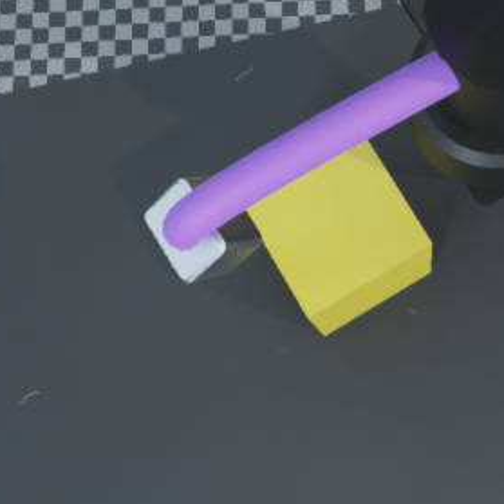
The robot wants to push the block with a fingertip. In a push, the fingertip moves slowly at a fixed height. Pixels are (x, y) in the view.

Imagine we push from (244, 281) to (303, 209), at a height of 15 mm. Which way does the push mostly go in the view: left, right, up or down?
up

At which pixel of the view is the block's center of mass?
(341, 238)

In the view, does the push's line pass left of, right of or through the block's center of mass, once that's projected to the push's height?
Left of it

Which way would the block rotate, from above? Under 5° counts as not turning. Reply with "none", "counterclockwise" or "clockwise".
clockwise
